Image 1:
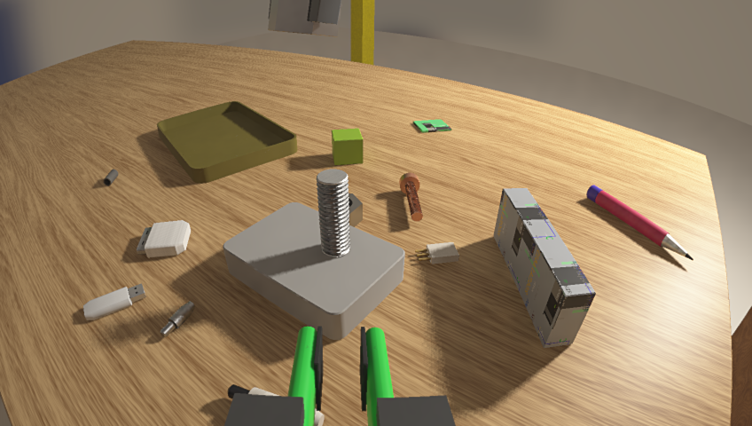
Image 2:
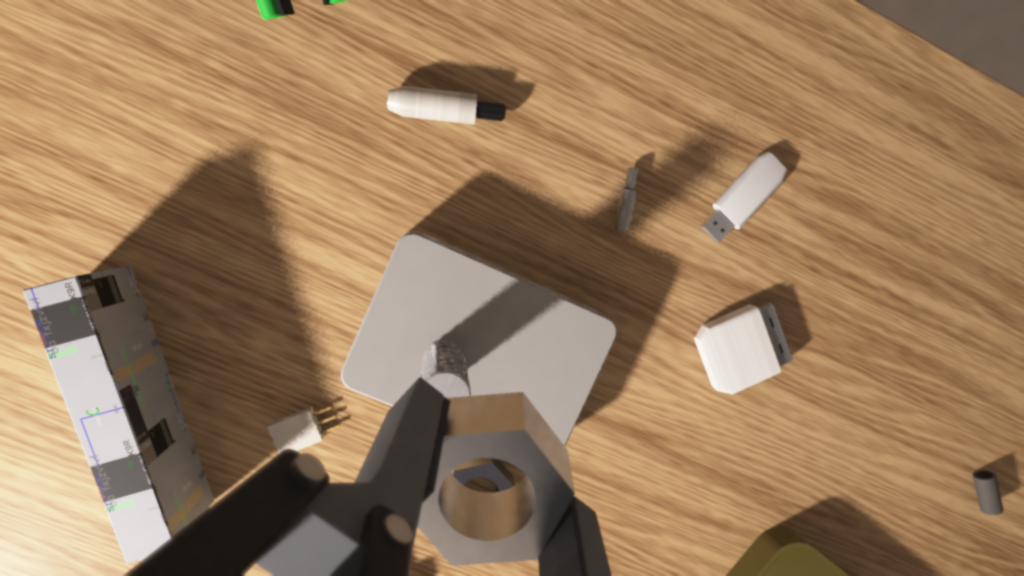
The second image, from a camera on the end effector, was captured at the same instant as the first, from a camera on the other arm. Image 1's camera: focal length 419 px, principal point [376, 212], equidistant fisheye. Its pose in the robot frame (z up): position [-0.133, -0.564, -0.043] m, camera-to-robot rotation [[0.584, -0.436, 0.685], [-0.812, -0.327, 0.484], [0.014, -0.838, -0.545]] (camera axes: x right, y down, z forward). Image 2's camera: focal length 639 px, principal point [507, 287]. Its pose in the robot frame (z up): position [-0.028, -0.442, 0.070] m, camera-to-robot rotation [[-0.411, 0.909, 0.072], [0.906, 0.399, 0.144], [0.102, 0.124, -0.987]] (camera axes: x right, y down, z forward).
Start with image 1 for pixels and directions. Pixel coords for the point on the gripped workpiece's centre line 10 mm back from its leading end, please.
[304, 14]

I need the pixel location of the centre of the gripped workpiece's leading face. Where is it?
[301, 33]

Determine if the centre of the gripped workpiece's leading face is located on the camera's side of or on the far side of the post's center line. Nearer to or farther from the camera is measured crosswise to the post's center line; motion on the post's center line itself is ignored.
Camera's side

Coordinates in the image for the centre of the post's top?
[332, 175]

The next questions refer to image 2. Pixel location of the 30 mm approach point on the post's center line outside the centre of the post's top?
[445, 423]

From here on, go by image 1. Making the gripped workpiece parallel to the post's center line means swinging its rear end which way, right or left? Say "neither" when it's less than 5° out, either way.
Left

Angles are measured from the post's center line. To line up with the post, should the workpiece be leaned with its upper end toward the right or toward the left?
Its upper end should be leaned toward the left.

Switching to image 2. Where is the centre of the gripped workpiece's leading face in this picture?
[489, 455]

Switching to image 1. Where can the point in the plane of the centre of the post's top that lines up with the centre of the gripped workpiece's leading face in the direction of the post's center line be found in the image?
[310, 183]

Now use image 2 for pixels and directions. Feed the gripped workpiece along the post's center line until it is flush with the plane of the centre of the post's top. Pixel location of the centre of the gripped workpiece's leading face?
[471, 364]

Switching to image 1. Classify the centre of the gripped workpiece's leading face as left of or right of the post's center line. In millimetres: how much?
13.4 mm left

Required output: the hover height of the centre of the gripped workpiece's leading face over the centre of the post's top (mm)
87.9

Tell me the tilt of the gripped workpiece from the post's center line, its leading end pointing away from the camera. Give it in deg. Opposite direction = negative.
-8

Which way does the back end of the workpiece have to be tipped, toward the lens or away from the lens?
Toward the lens

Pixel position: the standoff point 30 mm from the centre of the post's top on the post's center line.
[330, 129]

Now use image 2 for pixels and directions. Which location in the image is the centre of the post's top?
[445, 396]

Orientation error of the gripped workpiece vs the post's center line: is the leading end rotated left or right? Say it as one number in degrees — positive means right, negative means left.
7

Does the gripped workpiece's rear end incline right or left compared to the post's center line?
Left
